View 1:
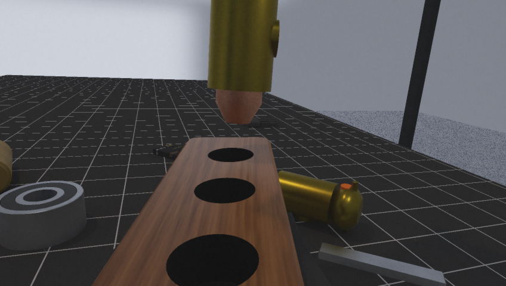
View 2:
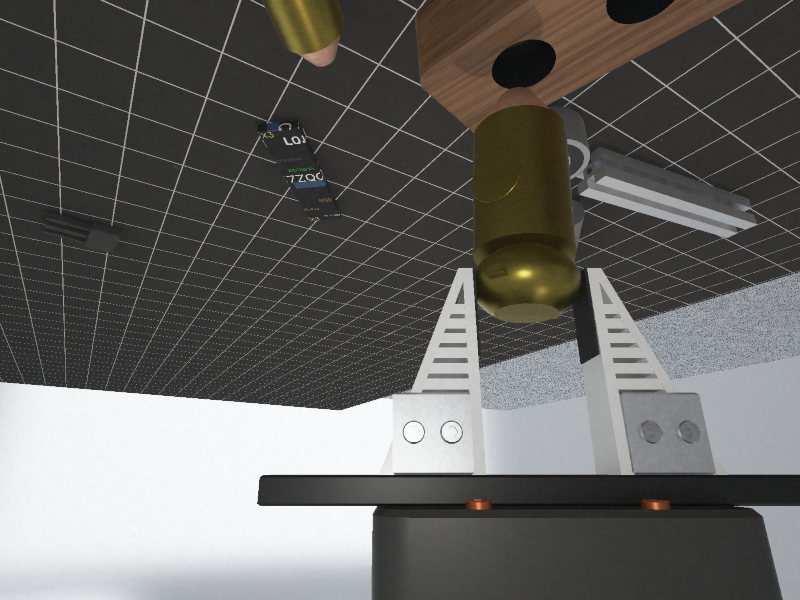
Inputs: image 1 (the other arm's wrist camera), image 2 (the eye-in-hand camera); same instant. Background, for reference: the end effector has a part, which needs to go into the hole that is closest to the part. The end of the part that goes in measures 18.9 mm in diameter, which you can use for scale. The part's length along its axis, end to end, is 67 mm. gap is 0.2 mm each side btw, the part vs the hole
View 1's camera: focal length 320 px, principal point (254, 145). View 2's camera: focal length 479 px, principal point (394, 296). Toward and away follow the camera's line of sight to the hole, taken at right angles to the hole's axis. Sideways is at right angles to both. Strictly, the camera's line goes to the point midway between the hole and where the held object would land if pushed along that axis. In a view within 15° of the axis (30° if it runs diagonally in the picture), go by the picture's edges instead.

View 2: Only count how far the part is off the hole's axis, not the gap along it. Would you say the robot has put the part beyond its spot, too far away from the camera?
No

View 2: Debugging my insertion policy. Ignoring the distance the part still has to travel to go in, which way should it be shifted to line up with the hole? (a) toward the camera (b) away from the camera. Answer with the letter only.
b

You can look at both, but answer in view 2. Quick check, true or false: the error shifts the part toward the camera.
True

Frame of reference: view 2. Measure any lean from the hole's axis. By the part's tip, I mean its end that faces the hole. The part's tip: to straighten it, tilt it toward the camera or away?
Toward, by 2°.

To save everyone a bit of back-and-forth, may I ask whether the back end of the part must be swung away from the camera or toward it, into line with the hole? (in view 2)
Away

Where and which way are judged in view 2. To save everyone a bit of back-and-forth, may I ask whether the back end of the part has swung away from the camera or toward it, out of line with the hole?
Toward

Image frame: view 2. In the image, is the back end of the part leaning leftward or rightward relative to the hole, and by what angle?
Leftward, 5°

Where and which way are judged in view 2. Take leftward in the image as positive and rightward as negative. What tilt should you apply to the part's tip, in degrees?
5°

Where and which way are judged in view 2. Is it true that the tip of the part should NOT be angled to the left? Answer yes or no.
no

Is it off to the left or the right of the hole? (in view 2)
left
